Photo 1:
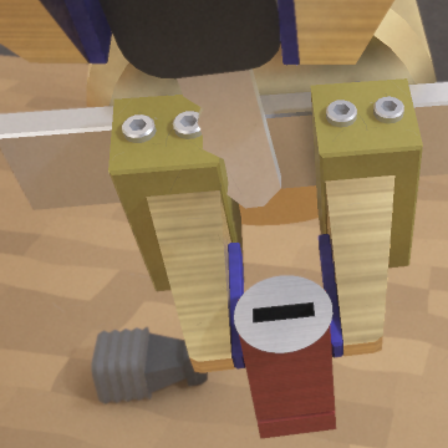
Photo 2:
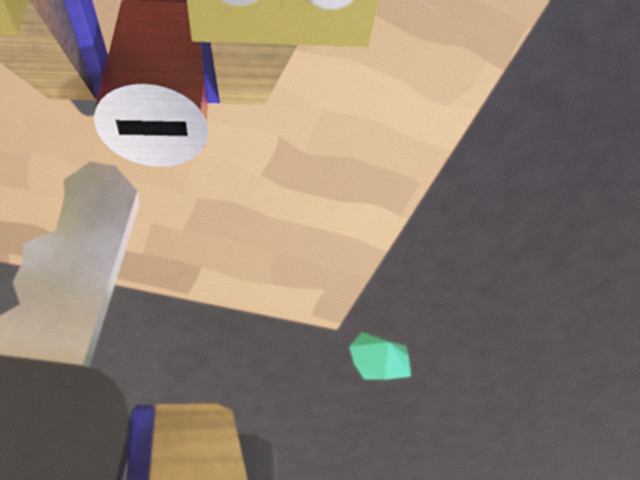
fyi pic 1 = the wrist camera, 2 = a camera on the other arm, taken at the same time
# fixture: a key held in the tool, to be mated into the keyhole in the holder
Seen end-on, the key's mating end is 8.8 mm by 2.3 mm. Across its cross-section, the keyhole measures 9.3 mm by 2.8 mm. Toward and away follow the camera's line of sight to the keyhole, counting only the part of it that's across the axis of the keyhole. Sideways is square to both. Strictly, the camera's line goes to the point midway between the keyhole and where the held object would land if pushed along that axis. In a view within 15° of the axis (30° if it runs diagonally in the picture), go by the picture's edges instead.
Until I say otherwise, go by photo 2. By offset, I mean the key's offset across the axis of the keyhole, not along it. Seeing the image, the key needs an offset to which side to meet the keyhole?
The right
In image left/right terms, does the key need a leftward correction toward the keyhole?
No
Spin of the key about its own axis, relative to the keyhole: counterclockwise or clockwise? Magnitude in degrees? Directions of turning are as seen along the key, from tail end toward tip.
clockwise, 4.8°
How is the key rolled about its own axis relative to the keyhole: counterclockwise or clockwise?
clockwise
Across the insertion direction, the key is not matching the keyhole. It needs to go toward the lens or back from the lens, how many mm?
Back from the lens, 7 mm.
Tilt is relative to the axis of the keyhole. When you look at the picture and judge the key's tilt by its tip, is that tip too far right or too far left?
The tip is too far right.
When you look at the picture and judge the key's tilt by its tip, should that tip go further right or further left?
The tip should go further left.
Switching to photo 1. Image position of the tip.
(254,201)
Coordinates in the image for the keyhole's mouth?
(283,312)
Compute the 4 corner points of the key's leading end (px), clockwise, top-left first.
(246,196), (264,194), (263,206), (245,208)
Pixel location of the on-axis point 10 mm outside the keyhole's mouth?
(277,268)
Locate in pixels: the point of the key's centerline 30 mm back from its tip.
(196,14)
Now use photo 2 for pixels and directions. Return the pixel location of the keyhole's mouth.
(152,128)
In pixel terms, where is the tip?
(103,170)
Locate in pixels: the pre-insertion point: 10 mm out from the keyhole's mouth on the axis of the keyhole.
(143,183)
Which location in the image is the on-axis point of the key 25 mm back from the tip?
(22,389)
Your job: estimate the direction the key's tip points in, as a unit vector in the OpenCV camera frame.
[0.06, -0.80, 0.60]
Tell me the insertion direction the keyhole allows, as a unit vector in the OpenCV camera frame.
[-0.05, -0.80, 0.59]
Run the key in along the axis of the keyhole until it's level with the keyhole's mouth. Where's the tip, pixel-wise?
(123,77)
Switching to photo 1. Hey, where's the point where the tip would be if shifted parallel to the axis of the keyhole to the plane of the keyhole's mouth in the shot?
(265,273)
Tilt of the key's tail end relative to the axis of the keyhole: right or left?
left
